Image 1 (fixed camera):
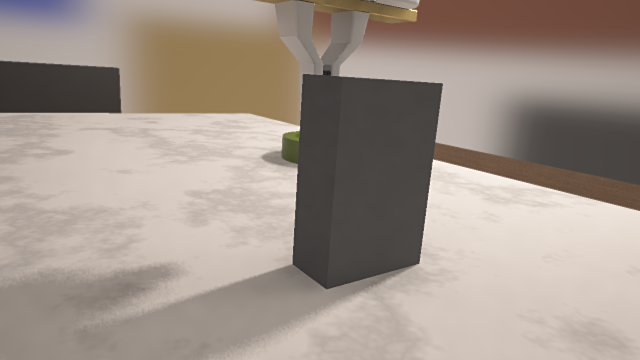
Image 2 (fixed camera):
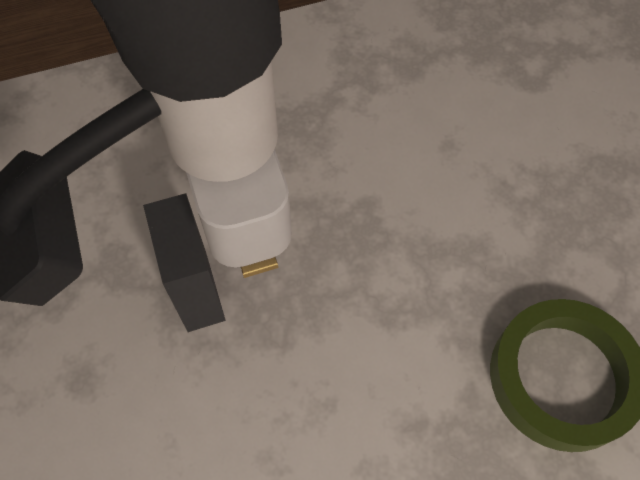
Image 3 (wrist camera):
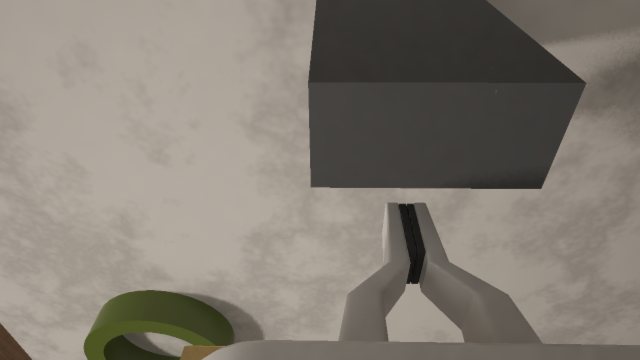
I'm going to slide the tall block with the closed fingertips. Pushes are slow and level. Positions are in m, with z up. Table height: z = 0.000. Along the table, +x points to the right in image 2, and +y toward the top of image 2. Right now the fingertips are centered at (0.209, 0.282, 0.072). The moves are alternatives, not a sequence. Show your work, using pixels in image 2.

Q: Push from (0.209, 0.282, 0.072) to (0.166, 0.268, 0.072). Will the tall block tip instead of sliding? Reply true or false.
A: Center of mass: (187, 266)
Path: (243, 231) to (178, 249)
The push is 0.072 m up, and the edge of the base is 0.015 m past the center of mass.
Tipping takes table friction over about 0.2, and most tables have more.
Answer: true

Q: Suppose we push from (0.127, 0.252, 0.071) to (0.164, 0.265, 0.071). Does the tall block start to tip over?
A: Center of mass: (187, 266)
Path: (117, 270) to (175, 254)
The push is 0.071 m up, and the edge of the base is 0.015 m past the center of mass.
Tipping takes table friction over about 0.2, and most tables have more.
Answer: Yes.
